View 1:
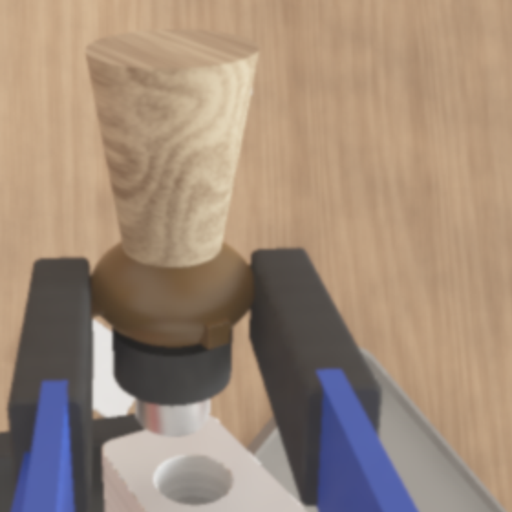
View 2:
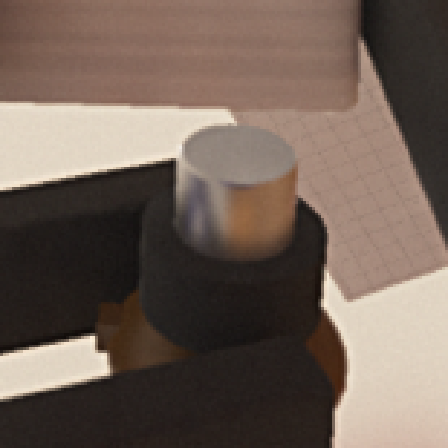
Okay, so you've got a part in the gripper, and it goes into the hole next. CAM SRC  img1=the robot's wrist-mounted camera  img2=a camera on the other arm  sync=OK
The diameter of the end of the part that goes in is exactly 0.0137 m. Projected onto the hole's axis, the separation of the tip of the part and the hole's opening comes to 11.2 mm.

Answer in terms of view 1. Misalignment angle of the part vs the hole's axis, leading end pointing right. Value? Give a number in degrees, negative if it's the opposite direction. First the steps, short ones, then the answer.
Leading end at (171, 414)
50 mm back along its center line: (171, 162)
If it were straight, that would be at (166, 158)
The difference has a component of 4.9 px right
At about 6.08 px/mm, that's 4.9 / 6.08 = 0.8 mm
Its tail end leans asin(0.8 / 50) = 1° that way, so its leading end points left
Answer: -1

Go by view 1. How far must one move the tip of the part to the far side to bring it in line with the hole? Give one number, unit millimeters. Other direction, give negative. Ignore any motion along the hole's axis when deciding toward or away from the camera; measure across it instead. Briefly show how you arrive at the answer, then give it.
View 1: leading end at (171, 414), hole at (193, 478)
View 2: leading end at (238, 152), hole at (191, 57)
Let g be the gap along the axis, d the offset away from view 1's camera, and s the offset to the right in view 1
s ≈ -3.8 mm
In view 1 it looks 11.3 mm out along the axis: 0.79 g + 0.61 d + 0.01 s = 11.3
In view 2 it looks 5.3 mm across the axis (right is positive): 0.91 d - 0.42 s = 5.3
Solving: g = 11.2 mm, d = 4.1 mm
Answer: -4.1

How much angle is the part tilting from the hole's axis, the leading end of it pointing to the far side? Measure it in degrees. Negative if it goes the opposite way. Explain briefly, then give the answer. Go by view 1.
If it were straight, the part would be seen about 56° from end-on
It's seen about 53° from end-on
Its tail end leans 56 - 53 = 3° to the near side, so its leading end points to the far side
Answer: 3
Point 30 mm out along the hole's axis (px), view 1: (192, 336)
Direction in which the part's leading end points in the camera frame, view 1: [0.03, 0.92, 0.40]
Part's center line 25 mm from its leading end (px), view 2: (227, 337)
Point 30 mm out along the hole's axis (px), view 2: (193, 282)
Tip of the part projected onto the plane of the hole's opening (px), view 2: (238, 64)
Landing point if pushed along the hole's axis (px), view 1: (173, 464)

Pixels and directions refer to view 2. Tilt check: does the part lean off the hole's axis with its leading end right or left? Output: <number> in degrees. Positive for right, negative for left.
3

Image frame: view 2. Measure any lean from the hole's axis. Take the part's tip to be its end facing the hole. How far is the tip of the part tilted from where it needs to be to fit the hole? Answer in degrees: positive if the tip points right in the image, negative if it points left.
+3°
